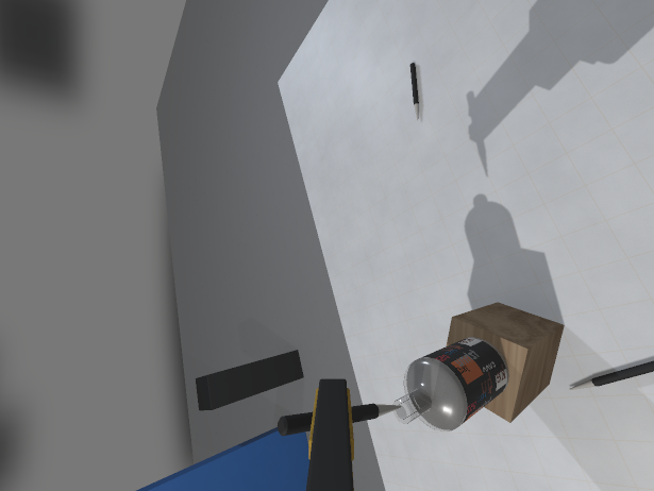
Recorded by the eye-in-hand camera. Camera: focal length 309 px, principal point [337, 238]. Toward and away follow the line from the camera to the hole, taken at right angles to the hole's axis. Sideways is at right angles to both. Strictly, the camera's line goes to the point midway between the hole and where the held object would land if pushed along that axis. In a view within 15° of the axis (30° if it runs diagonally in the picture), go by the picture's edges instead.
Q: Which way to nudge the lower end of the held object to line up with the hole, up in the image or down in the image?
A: Down
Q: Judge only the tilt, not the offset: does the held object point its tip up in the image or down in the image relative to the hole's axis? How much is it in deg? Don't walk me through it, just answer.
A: Down, 10 degrees
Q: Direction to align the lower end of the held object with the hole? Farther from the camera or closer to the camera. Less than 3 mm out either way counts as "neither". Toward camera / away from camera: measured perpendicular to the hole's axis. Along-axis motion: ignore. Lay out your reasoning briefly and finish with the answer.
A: Tip at [400, 406], hole at [401, 412]
Gap along the axis ≈ 13.3 mm
Pushed straight in, it lands at [414, 398]
Its miss has a component of 18.3 px closer to the camera
Scale that way ≈ 1.19 px/mm
Offset = 18.3 / 1.19 = 15.4 mm
Final answer: Farther
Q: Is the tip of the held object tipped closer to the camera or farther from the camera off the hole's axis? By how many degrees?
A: Farther, 10 degrees
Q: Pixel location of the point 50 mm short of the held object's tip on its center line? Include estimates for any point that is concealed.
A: [334, 417]
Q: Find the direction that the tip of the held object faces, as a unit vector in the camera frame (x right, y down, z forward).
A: [0.73, 0.25, 0.64]
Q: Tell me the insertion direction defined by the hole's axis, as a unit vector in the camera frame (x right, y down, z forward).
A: [0.76, 0.00, 0.65]
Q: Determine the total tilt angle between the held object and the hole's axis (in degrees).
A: 14 degrees
